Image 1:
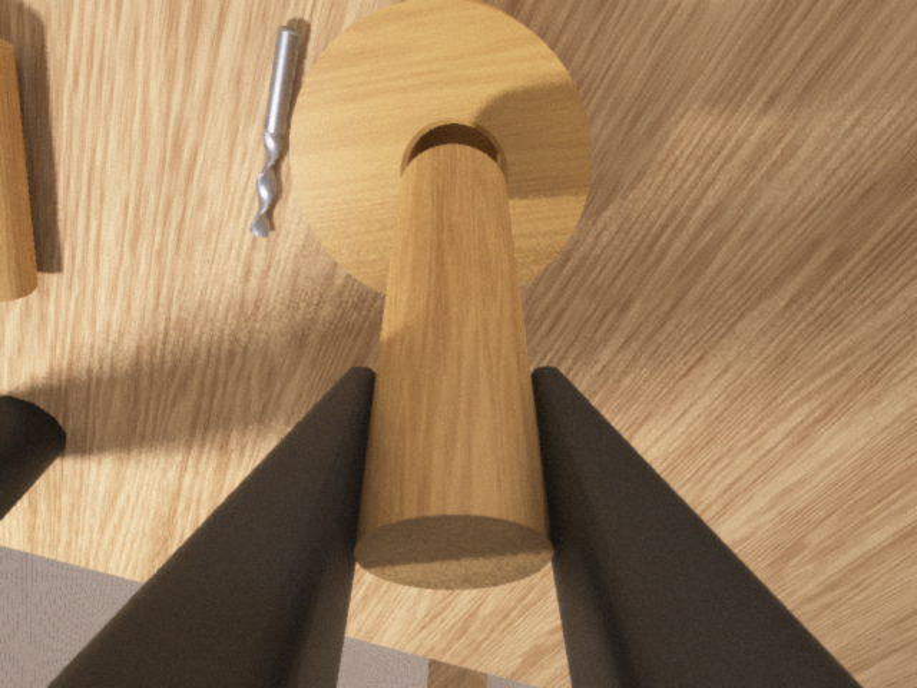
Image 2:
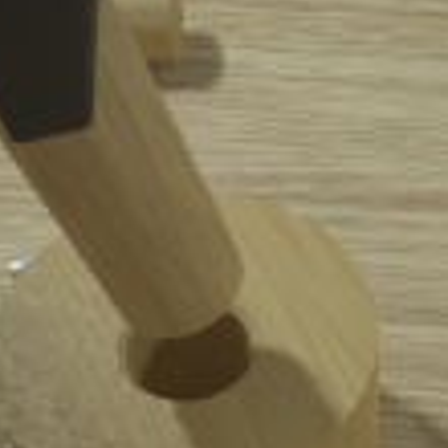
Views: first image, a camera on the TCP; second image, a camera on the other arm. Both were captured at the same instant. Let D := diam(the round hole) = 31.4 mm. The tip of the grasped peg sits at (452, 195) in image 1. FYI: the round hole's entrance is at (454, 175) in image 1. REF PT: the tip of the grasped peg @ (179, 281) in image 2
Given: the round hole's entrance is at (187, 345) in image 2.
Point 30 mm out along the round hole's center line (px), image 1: (450, 206)
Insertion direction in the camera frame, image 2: [0.06, 0.52, 0.85]
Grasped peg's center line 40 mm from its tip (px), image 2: (110, 164)
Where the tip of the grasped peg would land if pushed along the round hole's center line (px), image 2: (191, 346)
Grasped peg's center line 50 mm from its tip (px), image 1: (453, 316)
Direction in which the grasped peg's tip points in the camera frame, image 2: [0.28, 0.41, 0.87]
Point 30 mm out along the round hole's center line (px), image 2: (170, 259)
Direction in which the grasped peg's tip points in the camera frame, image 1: [-0.01, -0.74, 0.67]
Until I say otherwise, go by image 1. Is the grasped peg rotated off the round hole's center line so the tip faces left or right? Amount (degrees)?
Left, 4°
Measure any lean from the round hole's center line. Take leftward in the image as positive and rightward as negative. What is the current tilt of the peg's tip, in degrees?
4°
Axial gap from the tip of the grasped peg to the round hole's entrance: 23 mm
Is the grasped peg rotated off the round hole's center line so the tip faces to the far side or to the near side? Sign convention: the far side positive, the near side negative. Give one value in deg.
-13
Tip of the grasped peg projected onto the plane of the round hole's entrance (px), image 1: (455, 172)
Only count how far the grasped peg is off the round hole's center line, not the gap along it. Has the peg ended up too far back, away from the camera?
No
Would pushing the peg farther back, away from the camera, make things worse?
No
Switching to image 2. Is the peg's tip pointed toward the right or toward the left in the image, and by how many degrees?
Toward the right, 13°
